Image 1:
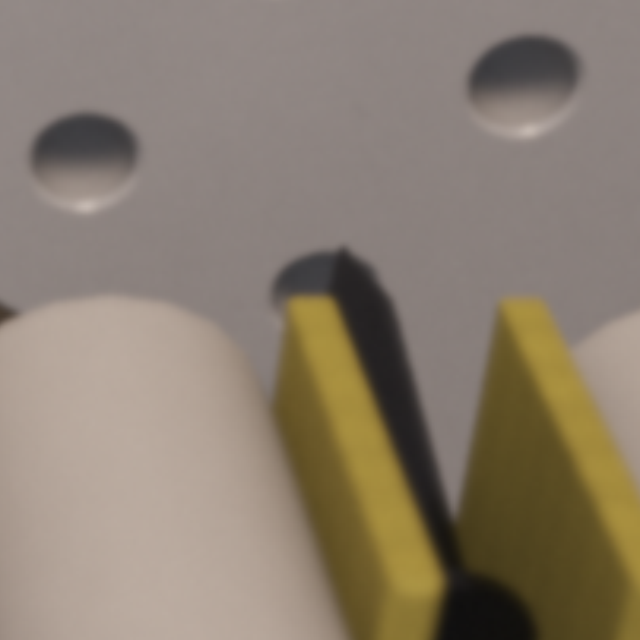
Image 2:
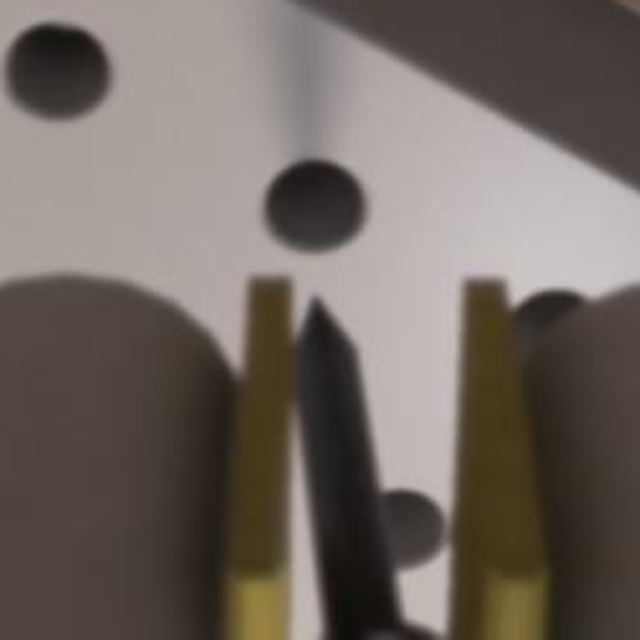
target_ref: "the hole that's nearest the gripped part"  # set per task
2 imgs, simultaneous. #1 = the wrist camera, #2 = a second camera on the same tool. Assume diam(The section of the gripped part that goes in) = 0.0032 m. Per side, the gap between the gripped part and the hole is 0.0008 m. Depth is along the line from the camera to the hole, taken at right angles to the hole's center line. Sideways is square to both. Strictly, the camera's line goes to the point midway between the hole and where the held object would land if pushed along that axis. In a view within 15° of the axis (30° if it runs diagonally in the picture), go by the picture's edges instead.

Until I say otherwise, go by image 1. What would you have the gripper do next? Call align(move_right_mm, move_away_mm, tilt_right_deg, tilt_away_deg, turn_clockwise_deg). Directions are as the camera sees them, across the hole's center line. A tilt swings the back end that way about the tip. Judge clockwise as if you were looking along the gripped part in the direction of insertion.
align(-1.5, 3.7, 3, 1, 0)
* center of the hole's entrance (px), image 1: (325, 297)
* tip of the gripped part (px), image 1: (342, 250)
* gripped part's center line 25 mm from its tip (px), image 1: (438, 632)
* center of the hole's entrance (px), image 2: (314, 205)
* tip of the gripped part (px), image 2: (315, 298)
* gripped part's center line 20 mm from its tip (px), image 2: (358, 591)
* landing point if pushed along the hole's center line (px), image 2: (314, 277)
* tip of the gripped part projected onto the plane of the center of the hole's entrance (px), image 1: (335, 227)
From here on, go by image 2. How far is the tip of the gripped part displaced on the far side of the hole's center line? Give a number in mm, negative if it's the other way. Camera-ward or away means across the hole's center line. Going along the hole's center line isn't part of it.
4.0
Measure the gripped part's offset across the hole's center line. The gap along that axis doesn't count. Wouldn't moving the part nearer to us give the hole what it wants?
Yes
